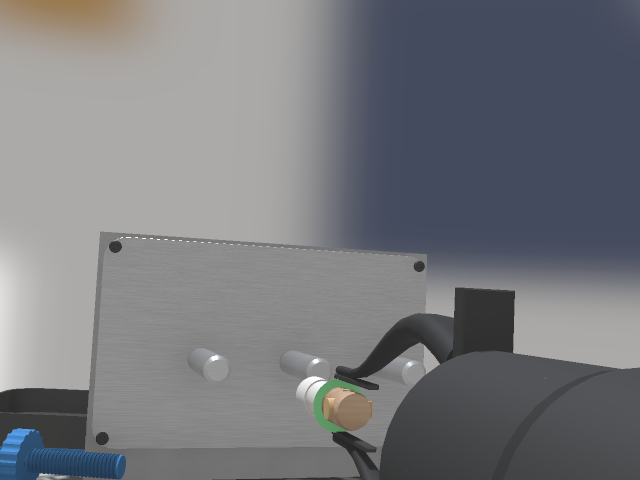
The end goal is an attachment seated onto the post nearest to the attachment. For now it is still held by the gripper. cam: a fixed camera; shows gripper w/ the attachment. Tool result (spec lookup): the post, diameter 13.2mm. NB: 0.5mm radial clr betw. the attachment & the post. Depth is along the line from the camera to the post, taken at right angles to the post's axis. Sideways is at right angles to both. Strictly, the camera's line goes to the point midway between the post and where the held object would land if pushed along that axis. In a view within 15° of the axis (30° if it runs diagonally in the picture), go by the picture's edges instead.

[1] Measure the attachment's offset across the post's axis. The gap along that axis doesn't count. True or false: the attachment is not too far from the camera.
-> True

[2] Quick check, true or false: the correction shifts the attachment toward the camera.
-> False

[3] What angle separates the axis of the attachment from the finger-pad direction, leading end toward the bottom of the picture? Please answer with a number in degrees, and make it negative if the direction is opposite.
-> 0

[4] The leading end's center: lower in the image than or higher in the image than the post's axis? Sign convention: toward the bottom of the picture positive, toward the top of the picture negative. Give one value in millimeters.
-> 11.2

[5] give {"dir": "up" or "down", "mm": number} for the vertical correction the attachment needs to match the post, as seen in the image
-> {"dir": "up", "mm": 11.2}
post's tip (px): x=320, y=372
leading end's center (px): x=313, y=395
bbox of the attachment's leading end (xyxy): [295, 376, 331, 413]
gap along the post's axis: 8.4 mm
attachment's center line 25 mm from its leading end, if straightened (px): x=330, y=402
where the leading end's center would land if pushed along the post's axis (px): x=308, y=392
